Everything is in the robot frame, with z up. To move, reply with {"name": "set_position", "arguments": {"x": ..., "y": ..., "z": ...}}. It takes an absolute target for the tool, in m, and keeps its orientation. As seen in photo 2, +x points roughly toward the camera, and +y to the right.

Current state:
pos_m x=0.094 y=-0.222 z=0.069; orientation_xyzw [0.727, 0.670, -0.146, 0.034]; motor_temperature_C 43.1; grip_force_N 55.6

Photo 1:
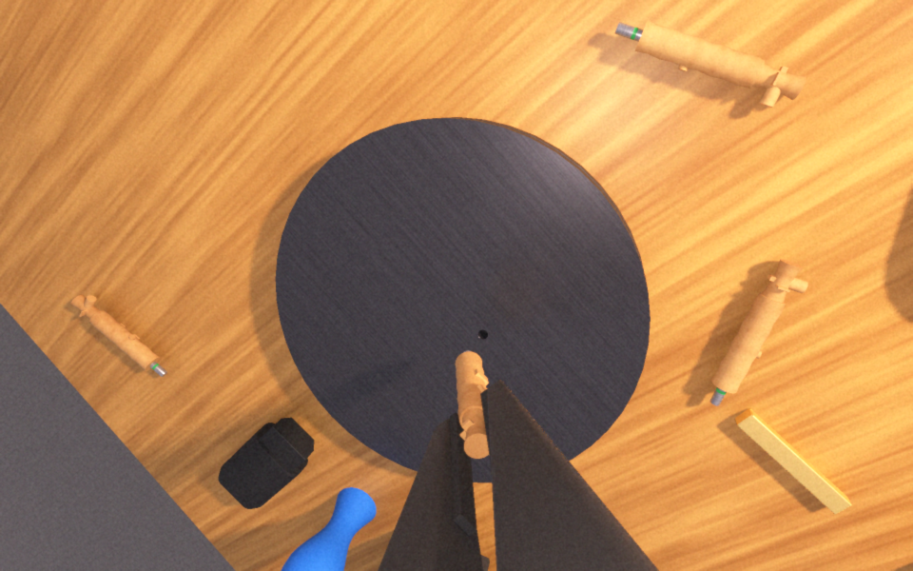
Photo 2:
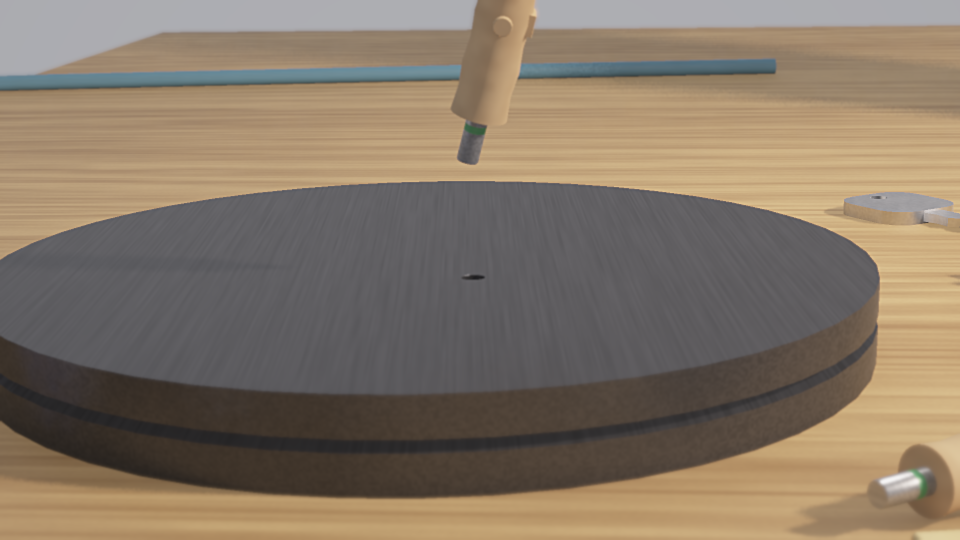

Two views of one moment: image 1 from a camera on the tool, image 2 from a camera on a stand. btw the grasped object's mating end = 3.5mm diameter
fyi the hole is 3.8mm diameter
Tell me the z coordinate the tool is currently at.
0.069 m
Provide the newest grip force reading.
55.6 N
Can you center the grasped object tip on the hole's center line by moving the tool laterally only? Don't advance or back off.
{"name": "set_position", "arguments": {"x": 0.095, "y": -0.221, "z": 0.069}}
